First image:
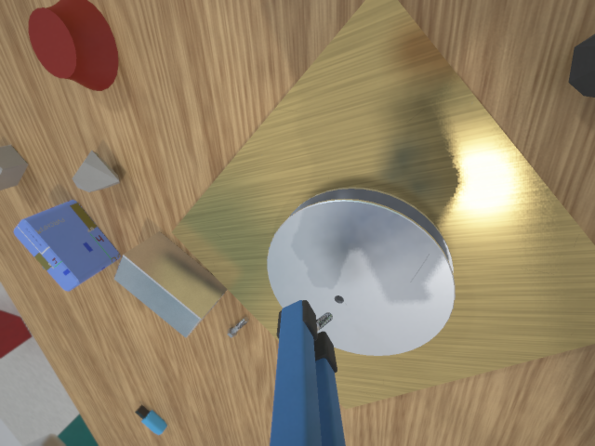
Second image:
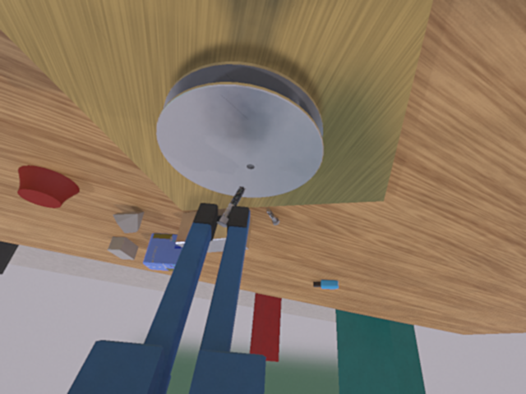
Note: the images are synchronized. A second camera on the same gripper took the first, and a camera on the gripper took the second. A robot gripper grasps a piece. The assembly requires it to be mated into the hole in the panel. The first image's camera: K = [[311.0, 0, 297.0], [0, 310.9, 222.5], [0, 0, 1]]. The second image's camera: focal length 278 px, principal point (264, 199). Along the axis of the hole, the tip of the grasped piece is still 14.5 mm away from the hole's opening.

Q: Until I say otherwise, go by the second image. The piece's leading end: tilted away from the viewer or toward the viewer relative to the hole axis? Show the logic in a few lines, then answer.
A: If it were straight, the piece would be seen about 58° from end-on
It's seen about 67° from end-on
Its rear end leans 67 - 58 = 9° away from the viewer, so its leading end points toward the viewer
Final answer: toward
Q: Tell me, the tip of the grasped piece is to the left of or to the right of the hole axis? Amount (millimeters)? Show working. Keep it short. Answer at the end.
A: Leading end at (242, 187), hole at (250, 166)
Gap along the axis ≈ 14.5 mm
Pushed straight in, it lands at (246, 166)
Its miss has a component of 4.4 px to the left
Scale that way ≈ 1.8 px/mm
Offset = 4.4 / 1.8 = 2.4 mm
Final answer: 2.4 mm left
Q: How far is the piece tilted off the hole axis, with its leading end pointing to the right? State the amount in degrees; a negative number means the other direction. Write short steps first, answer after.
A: Leading end at (242, 187)
20 mm back along its center line: (224, 219)
If it were straight, that would be at (238, 221)
The difference has a component of 13.9 px to the left
At about 2.01 px/mm, that's 13.9 / 2.01 = 6.9 mm
Its rear end leans asin(6.9 / 20) = 20° that way, so its leading end points to the right
Final answer: 20
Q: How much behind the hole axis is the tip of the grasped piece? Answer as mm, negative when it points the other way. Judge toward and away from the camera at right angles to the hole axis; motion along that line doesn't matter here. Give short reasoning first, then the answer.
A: The second image: leading end at (242, 187), hole at (250, 166)
The first image: leading end at (329, 316), hole at (339, 299)
Let g be the gap along the axis, d the offset away from the second image's camera, and s the offset to the right in the second image
s ≈ -2.5 mm
In the second image it looks 11.6 mm out along the axis: 0.8 g + 0.6 d + 0.01 s = 11.6
In the first image it looks -1.5 mm across the axis (right is positive): -0.8 d + 0.6 s = -1.5
Solving: g = 14.5 mm, d = 0.0 mm
Final answer: 0.0
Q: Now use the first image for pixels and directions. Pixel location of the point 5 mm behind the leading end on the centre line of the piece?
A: (323, 320)
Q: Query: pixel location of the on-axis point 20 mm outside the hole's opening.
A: (327, 329)
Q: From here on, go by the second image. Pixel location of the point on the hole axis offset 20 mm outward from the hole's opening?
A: (246, 197)
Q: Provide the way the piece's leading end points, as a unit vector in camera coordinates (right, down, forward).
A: [0.43, -0.81, 0.39]
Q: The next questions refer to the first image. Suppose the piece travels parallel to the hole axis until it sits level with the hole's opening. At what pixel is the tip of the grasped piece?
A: (337, 295)
